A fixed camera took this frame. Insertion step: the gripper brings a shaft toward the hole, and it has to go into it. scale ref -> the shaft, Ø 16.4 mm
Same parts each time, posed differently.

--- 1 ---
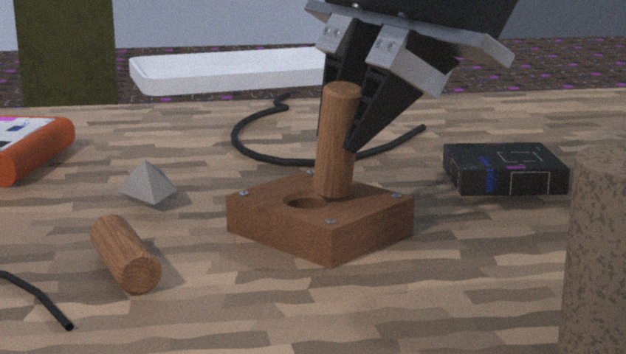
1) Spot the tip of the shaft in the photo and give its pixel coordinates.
[331, 191]
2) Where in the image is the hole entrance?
[307, 200]
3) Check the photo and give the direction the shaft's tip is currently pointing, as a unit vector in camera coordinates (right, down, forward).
[-0.10, 0.88, 0.46]
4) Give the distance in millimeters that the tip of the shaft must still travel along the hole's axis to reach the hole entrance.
2.6 mm

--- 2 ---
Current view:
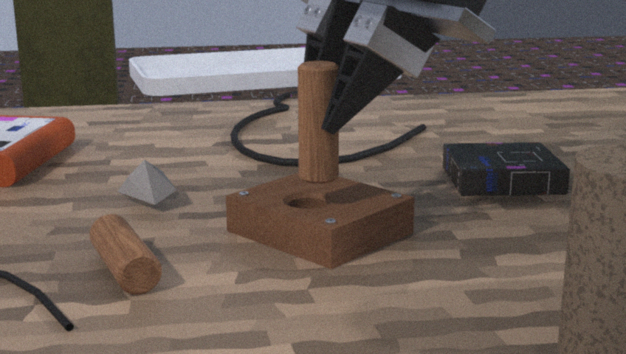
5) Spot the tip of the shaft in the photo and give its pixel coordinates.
[318, 178]
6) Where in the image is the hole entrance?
[307, 200]
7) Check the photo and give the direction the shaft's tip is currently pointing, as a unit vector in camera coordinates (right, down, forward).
[0.01, 0.95, 0.30]
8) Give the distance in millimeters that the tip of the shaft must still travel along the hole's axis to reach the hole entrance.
11.4 mm

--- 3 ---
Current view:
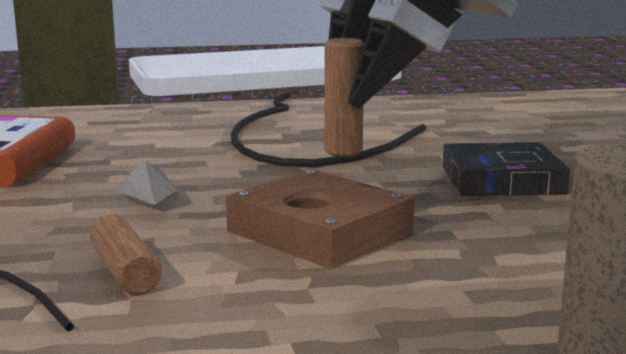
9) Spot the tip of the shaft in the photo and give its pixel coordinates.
[343, 152]
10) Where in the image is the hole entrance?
[307, 200]
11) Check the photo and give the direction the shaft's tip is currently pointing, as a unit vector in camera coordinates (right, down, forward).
[0.00, 0.95, 0.30]
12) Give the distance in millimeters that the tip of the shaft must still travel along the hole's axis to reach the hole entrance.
18.2 mm

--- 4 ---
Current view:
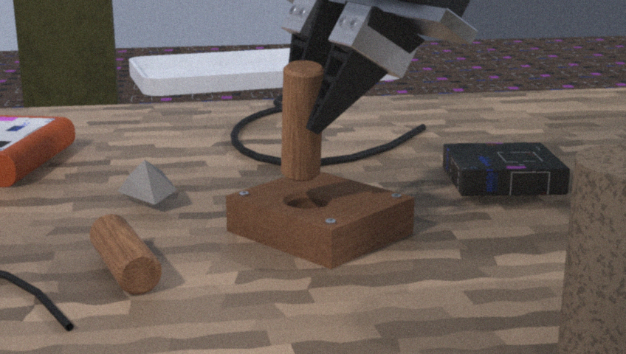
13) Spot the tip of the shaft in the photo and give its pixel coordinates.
[300, 173]
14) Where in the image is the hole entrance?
[307, 200]
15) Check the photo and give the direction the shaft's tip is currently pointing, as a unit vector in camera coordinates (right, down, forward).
[-0.04, 0.88, 0.47]
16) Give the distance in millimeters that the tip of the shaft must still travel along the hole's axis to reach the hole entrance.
11.6 mm

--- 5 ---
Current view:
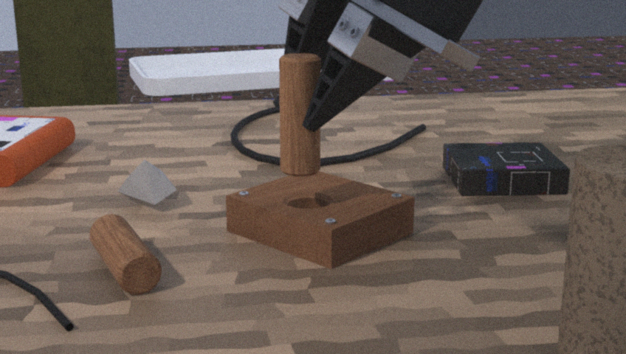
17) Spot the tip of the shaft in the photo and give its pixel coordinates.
[300, 171]
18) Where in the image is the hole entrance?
[307, 200]
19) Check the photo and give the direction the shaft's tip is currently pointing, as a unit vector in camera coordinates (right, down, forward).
[0.00, 0.96, 0.28]
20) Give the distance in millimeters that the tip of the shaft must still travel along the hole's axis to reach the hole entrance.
14.7 mm

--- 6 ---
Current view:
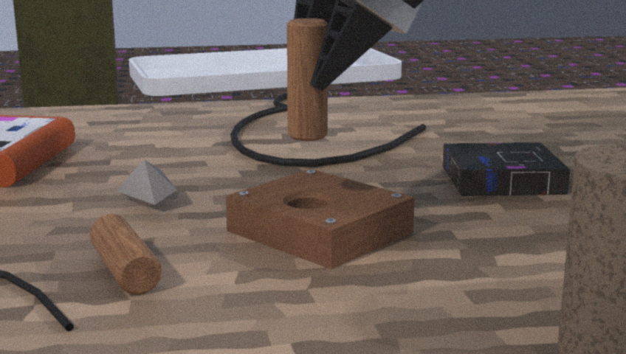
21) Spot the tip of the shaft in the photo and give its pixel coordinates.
[307, 136]
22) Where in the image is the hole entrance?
[307, 200]
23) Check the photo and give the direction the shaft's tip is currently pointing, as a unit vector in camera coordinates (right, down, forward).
[0.00, 0.95, 0.30]
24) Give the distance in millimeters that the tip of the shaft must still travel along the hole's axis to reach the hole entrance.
27.6 mm

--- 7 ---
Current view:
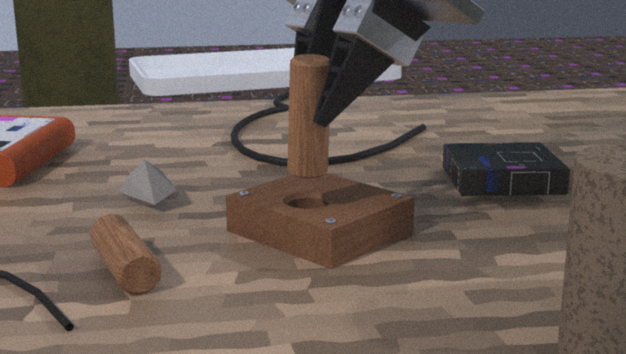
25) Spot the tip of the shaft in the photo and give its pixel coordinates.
[307, 172]
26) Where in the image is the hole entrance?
[307, 200]
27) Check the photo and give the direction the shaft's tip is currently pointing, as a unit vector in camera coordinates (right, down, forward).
[-0.03, 0.93, 0.36]
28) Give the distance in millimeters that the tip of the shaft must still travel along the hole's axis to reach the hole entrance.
14.6 mm

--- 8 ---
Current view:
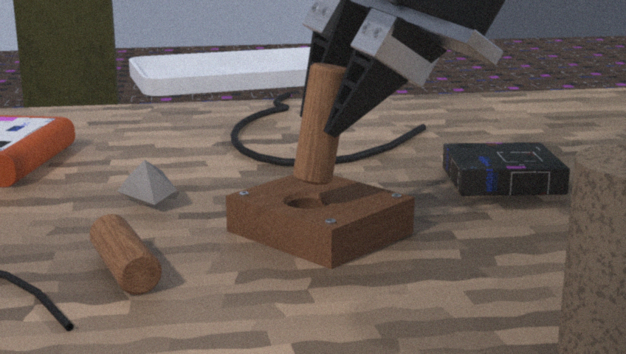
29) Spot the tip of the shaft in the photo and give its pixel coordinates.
[311, 180]
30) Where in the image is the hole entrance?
[307, 200]
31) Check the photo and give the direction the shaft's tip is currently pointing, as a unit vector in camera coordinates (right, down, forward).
[-0.16, 0.96, 0.23]
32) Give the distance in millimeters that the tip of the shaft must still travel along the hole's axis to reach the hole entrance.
10.3 mm
